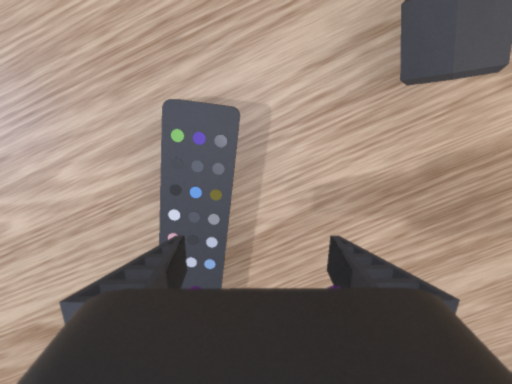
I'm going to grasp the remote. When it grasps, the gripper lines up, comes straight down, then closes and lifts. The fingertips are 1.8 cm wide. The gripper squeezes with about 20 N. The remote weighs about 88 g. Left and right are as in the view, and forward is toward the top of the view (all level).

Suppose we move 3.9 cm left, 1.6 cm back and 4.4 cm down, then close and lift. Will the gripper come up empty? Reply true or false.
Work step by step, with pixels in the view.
Open fingertips: [139, 239] and [244, 239]
Their height above the table: 2.0 cm
Way in: clear.
Between the pads: nothing. They close 0.3 cm short of it.
Answer: true
